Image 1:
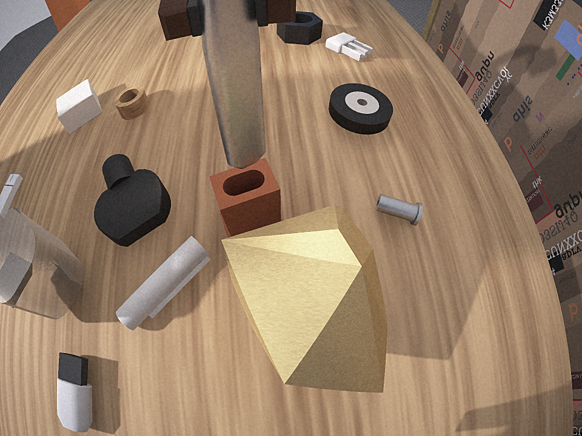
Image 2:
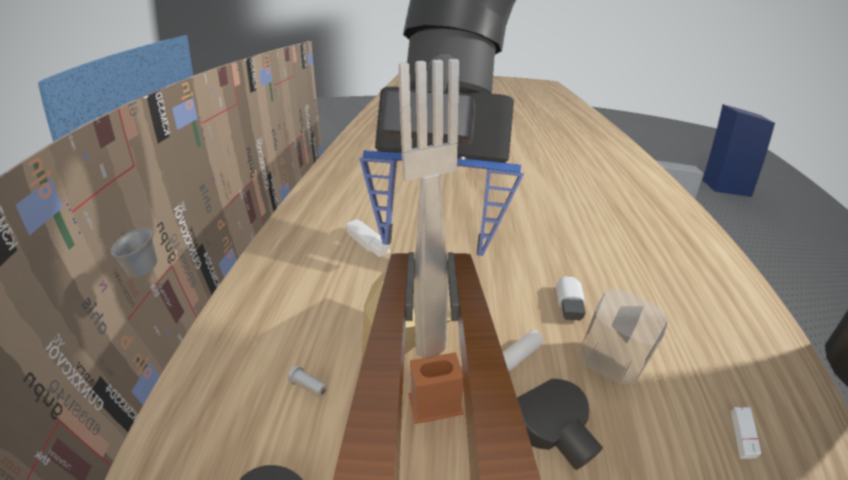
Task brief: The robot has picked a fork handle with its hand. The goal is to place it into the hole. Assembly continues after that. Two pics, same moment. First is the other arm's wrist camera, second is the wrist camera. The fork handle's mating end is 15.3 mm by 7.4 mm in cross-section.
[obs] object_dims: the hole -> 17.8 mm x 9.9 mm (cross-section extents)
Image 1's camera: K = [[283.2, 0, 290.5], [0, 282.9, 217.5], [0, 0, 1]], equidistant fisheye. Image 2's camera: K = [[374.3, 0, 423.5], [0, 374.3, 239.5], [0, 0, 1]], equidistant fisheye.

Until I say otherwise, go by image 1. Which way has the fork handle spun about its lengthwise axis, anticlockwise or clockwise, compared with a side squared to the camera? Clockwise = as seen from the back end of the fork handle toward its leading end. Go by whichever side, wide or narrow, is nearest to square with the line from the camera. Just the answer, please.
anticlockwise
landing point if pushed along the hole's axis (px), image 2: (431, 368)
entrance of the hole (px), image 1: (243, 182)
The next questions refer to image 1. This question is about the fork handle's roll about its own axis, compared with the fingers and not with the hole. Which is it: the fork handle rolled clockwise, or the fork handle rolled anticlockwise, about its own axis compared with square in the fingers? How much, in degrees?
anticlockwise, 23°
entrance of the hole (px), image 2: (436, 368)
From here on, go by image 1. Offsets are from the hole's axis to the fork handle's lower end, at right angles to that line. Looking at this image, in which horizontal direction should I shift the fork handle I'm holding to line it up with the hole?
To the left.
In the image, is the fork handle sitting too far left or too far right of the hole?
Right
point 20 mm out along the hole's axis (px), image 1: (237, 151)
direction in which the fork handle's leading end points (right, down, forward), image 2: [0.02, 0.80, 0.59]
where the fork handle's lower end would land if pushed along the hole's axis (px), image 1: (250, 181)
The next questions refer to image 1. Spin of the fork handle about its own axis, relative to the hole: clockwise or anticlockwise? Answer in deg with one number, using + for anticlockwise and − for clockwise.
11
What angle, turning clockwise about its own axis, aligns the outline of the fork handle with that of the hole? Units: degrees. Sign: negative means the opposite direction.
11
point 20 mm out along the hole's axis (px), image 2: (437, 344)
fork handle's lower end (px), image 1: (247, 161)
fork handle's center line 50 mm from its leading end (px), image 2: (431, 281)
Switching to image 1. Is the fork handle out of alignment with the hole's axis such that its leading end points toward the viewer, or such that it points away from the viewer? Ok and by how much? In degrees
toward, 2°
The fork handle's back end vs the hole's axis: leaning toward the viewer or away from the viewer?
away
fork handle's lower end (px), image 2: (431, 353)
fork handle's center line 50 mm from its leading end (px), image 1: (230, 37)
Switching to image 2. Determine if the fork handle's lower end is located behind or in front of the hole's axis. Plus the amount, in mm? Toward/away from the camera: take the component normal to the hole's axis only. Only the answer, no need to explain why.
in front, 0.2 mm
